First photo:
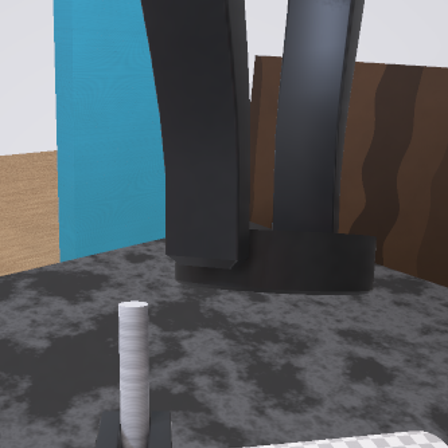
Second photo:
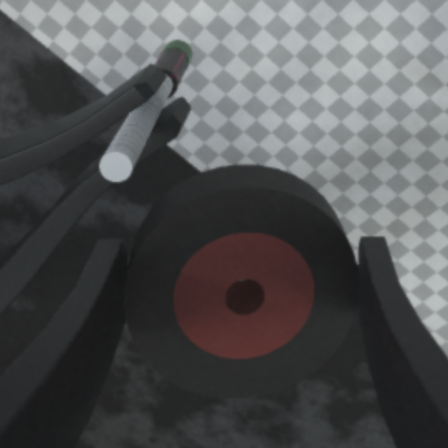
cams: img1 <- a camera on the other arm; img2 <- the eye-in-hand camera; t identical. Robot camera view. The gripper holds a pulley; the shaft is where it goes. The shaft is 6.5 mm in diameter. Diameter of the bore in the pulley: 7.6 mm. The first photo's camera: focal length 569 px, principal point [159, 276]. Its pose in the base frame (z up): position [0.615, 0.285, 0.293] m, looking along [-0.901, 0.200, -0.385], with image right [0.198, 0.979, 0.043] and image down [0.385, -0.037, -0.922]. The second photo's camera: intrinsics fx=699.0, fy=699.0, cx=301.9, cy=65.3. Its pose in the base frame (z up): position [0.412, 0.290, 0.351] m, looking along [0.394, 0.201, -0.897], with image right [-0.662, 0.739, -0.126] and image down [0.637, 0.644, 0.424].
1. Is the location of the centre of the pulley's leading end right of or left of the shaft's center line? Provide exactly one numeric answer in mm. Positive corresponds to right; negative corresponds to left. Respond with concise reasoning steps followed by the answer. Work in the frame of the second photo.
Leading end at [240, 264], shaft at [115, 167]
Gap along the axis ≈ 2.5 mm
Pushed straight on, it lands at [241, 258]
Its miss has a component of 145.3 px right
Scale that way ≈ 4.91 px/mm
Offset = 145.3 / 4.91 = 29.6 mm
Answer: +29.6
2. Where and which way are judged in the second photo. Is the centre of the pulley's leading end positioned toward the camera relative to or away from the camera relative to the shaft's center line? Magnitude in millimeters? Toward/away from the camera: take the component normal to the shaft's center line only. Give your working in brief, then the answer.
The second photo: leading end at [240, 264], shaft at [115, 167]
The first photo: leading end at [270, 286], shaft at [133, 304]
Let g be the gap along the axis, d the offset away from the second photo's camera, and s the offset to the right in the second photo
s ≈ 29.6 mm
In the second photo it looks 6.3 mm out along the axis: 0.43 g + 0.88 d - 0.21 s = 6.3
In the first photo it looks 3.6 mm out along the axis: 0.98 g - 0.16 d + 0.11 s = 3.6
Solving: g = 2.5 mm, d = 13.0 mm
Answer: 13.0 mm away
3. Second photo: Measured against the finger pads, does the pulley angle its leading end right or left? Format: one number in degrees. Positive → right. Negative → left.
-6
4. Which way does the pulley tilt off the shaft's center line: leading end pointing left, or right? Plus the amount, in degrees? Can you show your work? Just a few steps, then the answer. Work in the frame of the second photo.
Leading end at [240, 264]
10 mm back along its center line: [244, 290]
If it were straight, that would be at [238, 291]
The difference has a component of 5.1 px right
At about 5.17 px/mm, that's 5.1 / 5.17 = 1.0 mm
Its back end leans asin(1.0 / 10) = 6° that way, so its leading end points left
Answer: 6° left
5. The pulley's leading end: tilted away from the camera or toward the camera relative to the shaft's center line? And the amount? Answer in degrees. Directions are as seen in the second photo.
3° away
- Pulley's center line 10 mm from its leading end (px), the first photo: [272, 243]
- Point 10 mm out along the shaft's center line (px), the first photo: [132, 258]
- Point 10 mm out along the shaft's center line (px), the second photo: [104, 188]
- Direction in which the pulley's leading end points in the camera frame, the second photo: [-0.15, -0.24, 0.96]
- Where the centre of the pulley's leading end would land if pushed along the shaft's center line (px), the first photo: [270, 296]
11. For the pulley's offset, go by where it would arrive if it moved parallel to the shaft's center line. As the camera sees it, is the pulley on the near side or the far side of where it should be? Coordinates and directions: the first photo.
the far side
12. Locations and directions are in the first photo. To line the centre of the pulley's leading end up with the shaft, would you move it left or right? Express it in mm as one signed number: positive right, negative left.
-30.7
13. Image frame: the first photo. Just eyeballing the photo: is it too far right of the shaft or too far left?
It's too far right.
